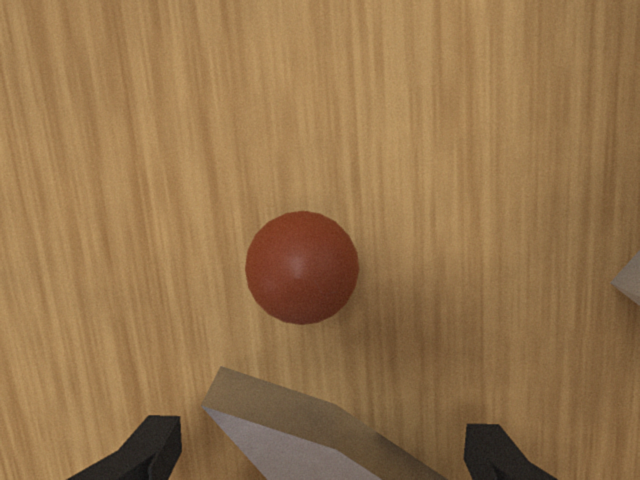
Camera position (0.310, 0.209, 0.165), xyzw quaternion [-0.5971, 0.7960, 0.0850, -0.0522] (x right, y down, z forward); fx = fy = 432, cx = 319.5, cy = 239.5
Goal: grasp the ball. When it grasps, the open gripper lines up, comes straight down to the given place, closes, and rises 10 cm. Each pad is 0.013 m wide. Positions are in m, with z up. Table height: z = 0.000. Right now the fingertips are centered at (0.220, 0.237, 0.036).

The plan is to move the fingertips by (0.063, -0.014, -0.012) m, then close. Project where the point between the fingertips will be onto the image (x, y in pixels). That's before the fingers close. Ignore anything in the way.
(311, 242)

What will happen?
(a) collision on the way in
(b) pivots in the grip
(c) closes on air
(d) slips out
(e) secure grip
e

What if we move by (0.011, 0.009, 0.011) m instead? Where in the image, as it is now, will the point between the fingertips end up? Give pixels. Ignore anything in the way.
(283, 435)

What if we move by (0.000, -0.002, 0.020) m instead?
(327, 479)
